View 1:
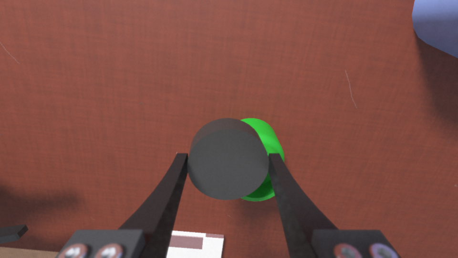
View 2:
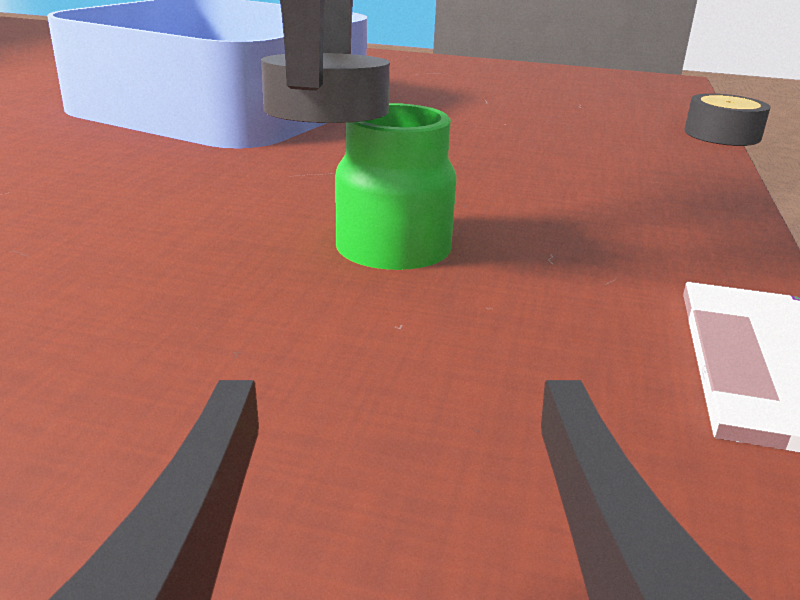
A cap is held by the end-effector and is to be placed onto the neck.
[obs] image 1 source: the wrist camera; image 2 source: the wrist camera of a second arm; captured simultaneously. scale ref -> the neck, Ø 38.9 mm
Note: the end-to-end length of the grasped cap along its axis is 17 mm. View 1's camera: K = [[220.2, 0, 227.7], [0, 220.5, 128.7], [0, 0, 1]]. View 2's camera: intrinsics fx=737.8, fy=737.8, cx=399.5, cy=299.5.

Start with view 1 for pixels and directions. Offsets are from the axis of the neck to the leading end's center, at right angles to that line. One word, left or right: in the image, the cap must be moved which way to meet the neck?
right
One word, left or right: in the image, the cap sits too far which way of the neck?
left
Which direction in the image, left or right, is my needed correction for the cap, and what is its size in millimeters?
Right, 17.1 mm
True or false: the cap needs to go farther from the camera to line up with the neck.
True
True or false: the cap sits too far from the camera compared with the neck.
False
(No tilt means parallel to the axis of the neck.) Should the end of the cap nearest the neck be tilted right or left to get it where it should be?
right
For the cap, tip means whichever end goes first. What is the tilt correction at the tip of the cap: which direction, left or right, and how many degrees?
Right, 3.9°
